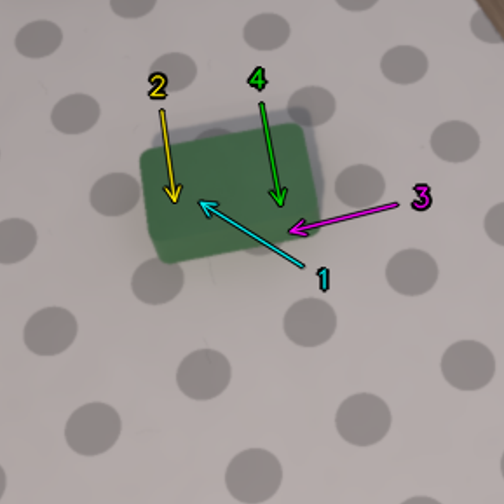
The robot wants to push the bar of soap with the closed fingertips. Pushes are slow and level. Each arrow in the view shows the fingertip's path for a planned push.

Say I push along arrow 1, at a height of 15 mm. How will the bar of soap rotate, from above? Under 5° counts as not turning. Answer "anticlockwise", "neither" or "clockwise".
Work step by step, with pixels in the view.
The push goes from [302, 266] to [201, 202].
In the view, it goes mostly left.
The center of mass is at [230, 192].
The push's line passes below the center of mass.
Pushing left, below the center of mass, turns it clockwise.
Answer: clockwise
